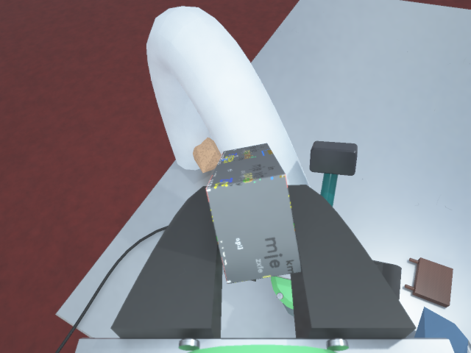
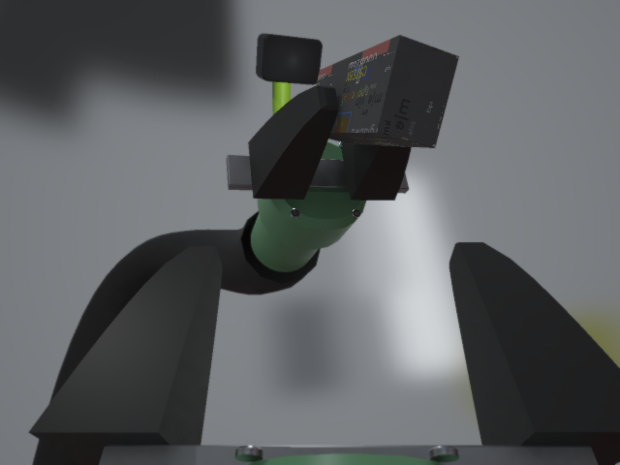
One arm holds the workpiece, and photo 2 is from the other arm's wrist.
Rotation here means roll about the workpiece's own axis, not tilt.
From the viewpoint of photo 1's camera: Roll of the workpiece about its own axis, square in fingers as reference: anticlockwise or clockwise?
anticlockwise
